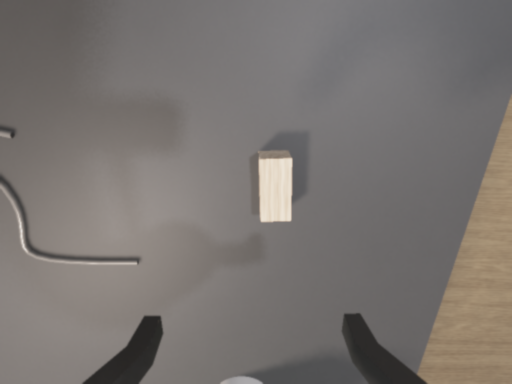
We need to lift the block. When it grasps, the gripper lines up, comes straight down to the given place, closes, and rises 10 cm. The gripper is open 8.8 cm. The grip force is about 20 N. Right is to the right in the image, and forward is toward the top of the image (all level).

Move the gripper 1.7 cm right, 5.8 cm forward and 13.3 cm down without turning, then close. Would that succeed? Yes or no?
No

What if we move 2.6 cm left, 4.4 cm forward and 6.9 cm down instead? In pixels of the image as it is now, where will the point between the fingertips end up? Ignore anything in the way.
[211, 189]

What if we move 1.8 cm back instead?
[252, 350]

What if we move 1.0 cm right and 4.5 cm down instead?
[268, 268]

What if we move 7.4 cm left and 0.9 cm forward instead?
[96, 311]
